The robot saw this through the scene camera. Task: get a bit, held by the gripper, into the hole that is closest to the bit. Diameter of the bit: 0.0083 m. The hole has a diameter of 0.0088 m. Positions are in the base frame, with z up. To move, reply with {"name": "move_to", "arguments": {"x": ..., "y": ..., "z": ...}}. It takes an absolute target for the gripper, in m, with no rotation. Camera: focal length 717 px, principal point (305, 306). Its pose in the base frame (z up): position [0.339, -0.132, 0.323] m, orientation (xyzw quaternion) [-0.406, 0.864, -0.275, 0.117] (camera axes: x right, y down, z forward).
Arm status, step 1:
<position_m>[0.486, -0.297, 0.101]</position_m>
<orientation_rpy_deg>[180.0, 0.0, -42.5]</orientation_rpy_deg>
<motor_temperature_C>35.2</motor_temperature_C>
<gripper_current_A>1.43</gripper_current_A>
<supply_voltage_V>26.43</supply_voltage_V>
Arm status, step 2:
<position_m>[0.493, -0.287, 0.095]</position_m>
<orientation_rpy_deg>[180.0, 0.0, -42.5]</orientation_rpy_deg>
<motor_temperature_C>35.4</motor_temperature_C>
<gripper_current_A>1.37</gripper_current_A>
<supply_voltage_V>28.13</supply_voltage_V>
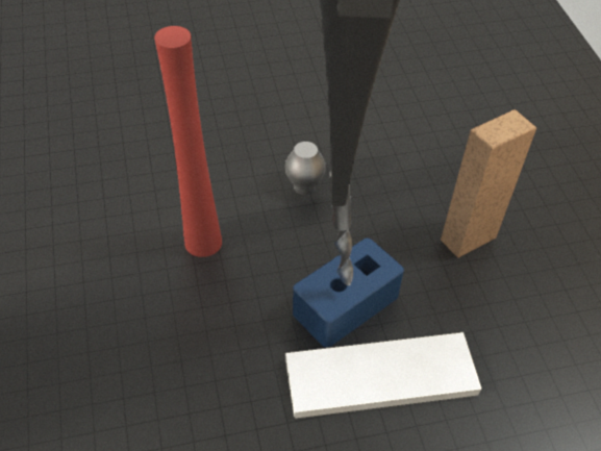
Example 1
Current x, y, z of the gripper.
[0.493, -0.287, 0.095]

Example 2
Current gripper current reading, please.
1.37 A

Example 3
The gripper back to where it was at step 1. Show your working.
Now at [0.493, -0.287, 0.095]
Move by [-0.007, -0.010, 0.006]
x: 0.493 - 0.007 = 0.486
y: -0.287 - 0.010 = -0.297
z: 0.095 + 0.006 = 0.101
=> {"name": "move_to", "arguments": {"x": 0.486, "y": -0.297, "z": 0.101}}
